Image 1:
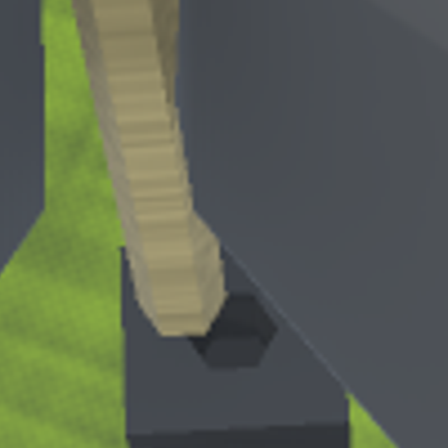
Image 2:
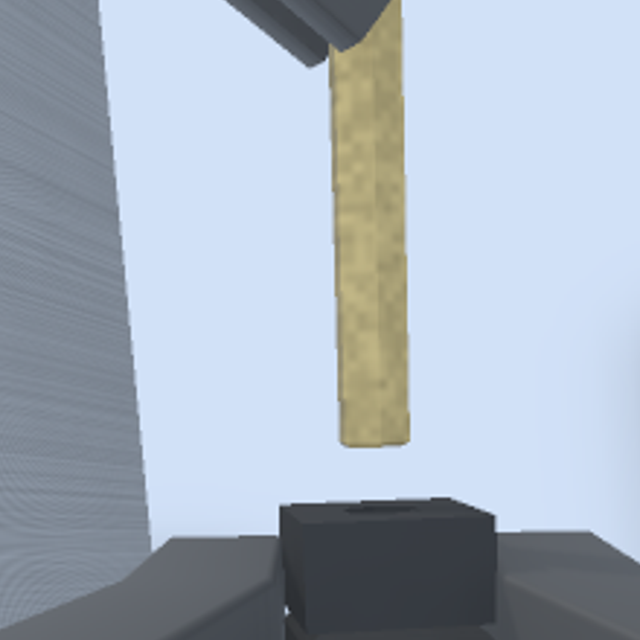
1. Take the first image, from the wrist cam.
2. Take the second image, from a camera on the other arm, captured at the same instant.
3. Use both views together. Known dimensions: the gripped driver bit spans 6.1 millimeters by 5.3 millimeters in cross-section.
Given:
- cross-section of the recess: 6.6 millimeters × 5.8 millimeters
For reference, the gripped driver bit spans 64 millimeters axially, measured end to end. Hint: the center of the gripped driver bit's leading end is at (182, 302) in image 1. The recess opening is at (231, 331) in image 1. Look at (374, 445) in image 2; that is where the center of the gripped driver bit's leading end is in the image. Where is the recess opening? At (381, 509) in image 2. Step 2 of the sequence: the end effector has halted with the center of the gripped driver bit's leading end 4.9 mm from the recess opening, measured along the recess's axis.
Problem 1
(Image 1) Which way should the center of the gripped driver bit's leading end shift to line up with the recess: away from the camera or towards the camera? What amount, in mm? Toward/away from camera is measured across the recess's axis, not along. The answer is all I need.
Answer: 0.4 mm towards

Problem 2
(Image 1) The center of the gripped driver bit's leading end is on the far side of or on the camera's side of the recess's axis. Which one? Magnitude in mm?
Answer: 0.4 mm to the far side

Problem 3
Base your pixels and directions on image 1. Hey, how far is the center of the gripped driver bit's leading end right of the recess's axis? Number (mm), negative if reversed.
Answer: -3.1
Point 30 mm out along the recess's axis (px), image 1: (201, 114)
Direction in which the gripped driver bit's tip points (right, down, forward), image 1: [0.13, 0.57, 0.81]
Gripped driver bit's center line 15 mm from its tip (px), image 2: (369, 254)
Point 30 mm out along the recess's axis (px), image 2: (372, 113)
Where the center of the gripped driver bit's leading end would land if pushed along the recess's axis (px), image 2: (375, 505)
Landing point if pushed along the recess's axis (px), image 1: (187, 332)

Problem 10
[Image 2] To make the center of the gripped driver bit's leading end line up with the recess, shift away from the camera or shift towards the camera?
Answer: Towards

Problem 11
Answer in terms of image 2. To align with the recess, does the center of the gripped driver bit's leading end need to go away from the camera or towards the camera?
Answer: Towards
